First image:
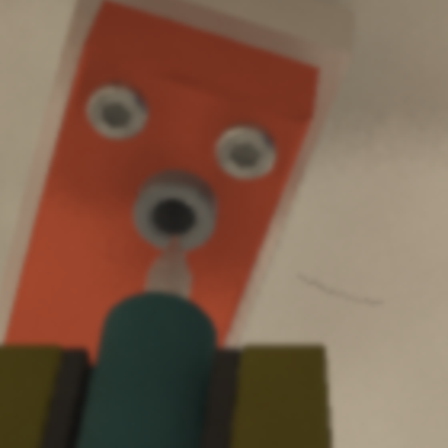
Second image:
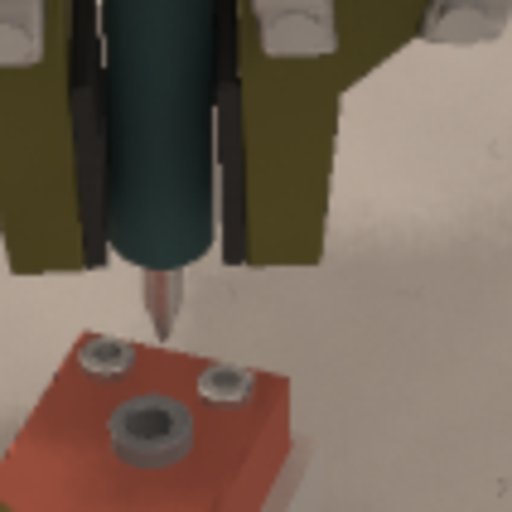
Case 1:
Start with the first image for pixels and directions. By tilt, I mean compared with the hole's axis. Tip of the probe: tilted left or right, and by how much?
Left by 3°
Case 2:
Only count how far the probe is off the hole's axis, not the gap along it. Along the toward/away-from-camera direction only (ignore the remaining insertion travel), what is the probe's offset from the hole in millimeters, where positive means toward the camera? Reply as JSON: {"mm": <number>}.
{"mm": 3.6}
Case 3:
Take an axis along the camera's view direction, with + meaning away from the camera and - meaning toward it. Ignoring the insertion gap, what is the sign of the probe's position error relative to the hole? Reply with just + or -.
-
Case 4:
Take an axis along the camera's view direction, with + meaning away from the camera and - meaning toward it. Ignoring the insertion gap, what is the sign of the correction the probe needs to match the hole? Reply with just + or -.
+
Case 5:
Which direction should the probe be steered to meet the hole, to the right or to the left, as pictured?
It should be steered to the left.
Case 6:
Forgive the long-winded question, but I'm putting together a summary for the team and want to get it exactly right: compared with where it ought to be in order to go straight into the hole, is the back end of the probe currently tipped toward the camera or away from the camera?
Away
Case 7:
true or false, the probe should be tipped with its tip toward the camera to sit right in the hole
false
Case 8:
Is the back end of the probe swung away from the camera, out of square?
Yes
